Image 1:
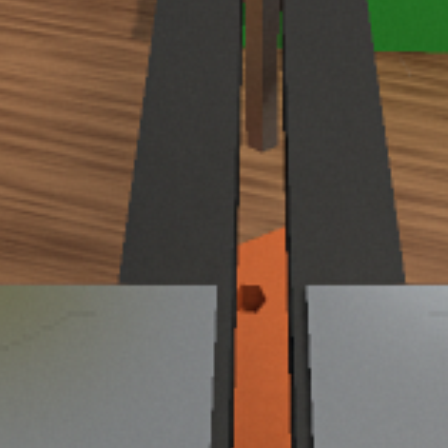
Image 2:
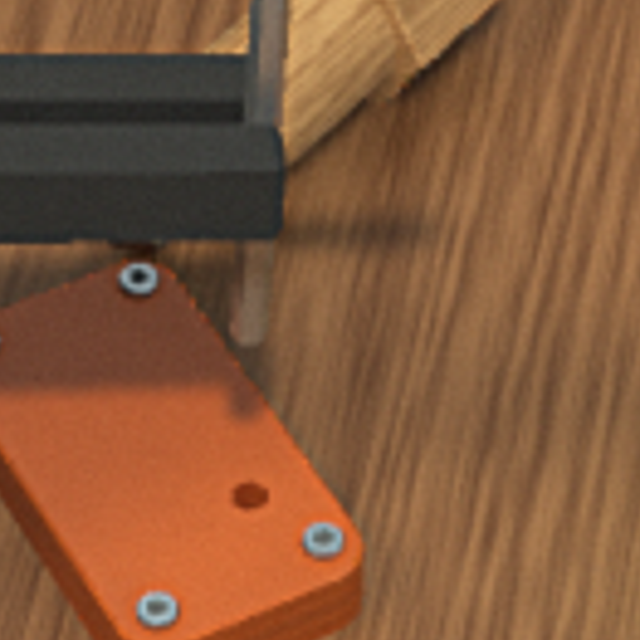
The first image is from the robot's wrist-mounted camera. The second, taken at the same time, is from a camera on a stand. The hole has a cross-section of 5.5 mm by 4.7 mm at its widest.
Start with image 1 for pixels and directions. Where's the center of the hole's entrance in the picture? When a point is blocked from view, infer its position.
(249, 298)
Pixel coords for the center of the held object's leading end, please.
(261, 141)
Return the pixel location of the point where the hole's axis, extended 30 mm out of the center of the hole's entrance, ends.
(246, 163)
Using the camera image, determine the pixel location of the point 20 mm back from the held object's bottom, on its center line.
(261, 20)
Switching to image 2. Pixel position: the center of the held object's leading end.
(248, 333)
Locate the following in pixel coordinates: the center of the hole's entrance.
(249, 496)
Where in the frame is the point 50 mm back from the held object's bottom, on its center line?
(267, 45)
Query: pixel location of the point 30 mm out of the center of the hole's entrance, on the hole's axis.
(246, 343)
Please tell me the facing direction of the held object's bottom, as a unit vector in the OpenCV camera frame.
[-0.07, 0.64, 0.77]
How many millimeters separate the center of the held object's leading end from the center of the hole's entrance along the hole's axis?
34.1 mm
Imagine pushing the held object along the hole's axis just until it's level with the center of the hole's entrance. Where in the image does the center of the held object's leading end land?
(252, 508)
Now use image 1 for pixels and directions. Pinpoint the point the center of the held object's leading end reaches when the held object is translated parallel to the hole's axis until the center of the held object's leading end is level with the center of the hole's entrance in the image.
(263, 297)
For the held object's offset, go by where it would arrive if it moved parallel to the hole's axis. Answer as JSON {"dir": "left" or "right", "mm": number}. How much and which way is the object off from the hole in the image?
{"dir": "right", "mm": 2.1}
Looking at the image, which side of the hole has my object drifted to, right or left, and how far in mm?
Right, 2.1 mm
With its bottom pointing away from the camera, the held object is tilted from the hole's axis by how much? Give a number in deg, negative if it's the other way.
-3
